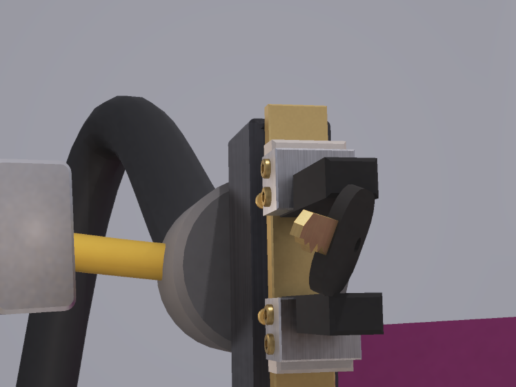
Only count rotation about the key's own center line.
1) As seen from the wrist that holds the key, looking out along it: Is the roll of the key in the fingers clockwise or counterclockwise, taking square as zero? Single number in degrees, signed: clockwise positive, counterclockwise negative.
-22
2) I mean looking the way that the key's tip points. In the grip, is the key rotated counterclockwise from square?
yes
